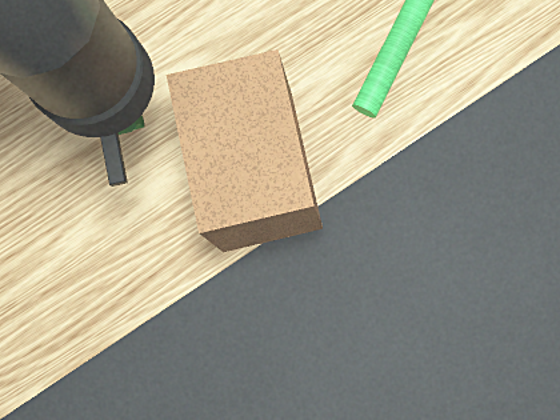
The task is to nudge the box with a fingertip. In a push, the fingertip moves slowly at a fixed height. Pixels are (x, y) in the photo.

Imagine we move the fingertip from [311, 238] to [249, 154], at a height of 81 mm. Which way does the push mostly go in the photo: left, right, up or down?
up

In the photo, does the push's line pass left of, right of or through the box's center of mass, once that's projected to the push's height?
Through it

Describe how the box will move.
It slides along with almost no turn.
